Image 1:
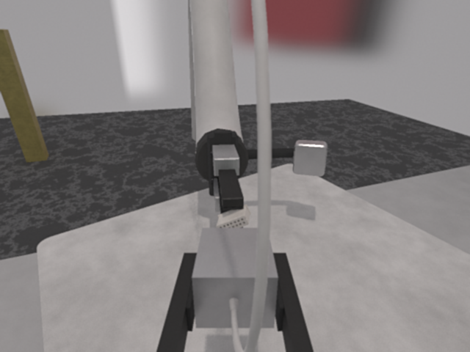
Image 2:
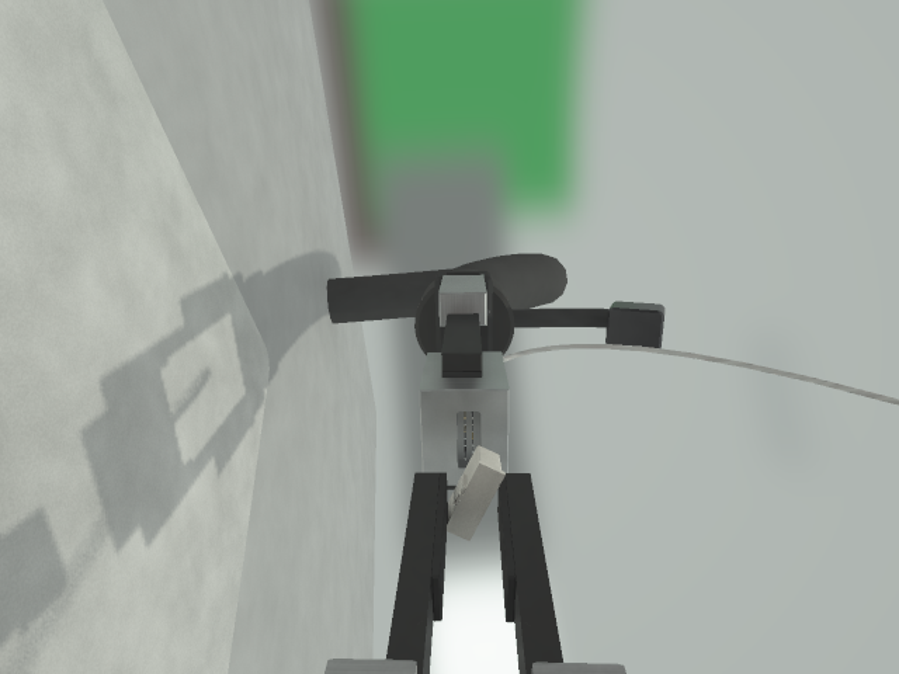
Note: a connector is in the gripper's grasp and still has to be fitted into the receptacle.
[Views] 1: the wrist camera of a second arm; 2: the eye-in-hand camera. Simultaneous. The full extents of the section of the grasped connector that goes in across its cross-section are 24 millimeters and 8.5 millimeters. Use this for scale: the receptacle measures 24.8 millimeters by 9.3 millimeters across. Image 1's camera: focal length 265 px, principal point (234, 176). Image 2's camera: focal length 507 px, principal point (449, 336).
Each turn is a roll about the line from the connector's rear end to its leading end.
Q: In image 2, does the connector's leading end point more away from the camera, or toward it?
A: away

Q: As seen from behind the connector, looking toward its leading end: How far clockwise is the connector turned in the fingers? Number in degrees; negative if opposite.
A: 26
